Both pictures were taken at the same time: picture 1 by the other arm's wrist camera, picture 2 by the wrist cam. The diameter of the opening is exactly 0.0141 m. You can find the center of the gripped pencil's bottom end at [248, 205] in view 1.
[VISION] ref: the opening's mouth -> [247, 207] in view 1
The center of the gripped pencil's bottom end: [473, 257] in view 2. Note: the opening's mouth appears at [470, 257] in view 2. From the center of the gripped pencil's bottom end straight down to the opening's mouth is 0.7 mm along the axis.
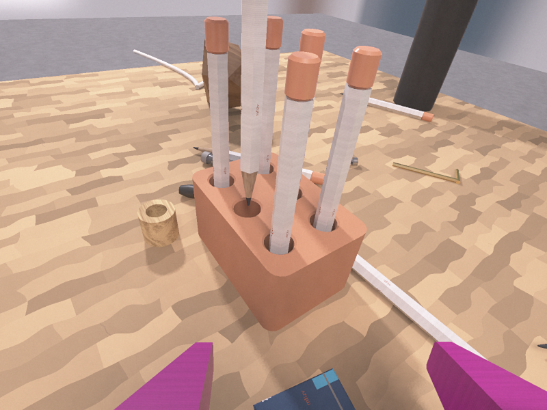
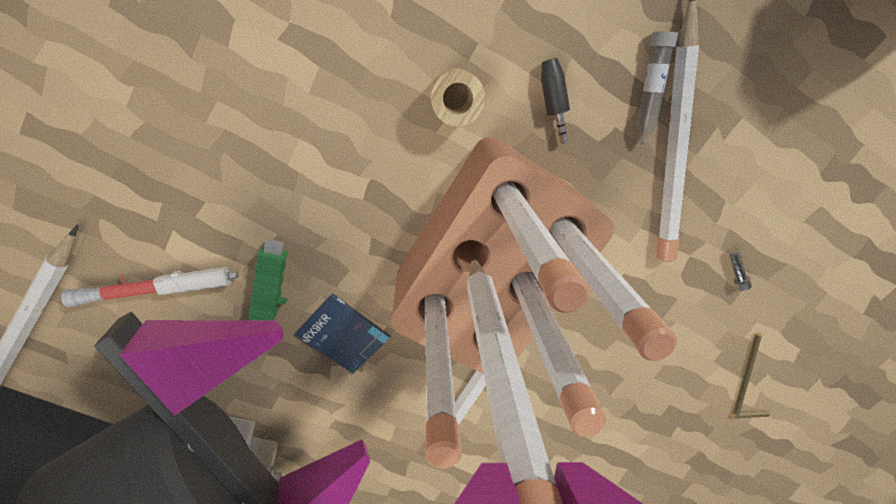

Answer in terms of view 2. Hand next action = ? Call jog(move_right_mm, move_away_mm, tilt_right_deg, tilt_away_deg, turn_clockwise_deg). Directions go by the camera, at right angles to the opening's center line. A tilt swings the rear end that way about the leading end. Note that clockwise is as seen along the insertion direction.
jog(-0.9, -0.3, 0, 0, 0)
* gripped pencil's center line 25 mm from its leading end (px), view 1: [249, 163]
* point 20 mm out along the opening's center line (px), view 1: [248, 174]
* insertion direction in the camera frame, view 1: [-0.08, 0.76, 0.64]
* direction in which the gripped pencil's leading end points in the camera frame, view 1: [-0.08, 0.76, 0.65]
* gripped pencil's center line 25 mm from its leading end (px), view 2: [480, 286]
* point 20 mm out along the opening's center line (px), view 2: [476, 279]
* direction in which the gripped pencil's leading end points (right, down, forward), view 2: [-0.05, -0.38, 0.92]
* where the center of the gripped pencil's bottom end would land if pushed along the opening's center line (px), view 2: [472, 257]
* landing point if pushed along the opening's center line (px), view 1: [248, 206]
